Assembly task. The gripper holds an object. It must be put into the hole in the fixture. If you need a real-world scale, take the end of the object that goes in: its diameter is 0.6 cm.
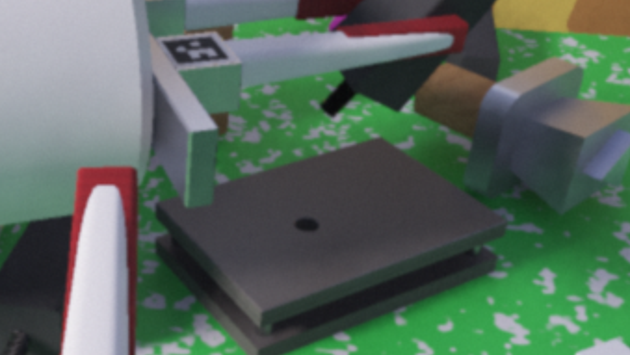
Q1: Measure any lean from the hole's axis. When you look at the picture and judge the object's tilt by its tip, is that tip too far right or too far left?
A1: The tip is too far left.
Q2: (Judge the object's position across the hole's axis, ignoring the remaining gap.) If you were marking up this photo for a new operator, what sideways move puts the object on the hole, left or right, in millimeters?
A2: Left, 2 mm
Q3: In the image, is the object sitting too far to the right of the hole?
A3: Yes
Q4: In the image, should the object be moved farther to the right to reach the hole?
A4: No
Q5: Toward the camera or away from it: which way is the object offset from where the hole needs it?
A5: Away
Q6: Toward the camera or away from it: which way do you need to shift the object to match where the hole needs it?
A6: Toward
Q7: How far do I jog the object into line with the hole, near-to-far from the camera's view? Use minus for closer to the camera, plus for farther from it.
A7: -13 mm
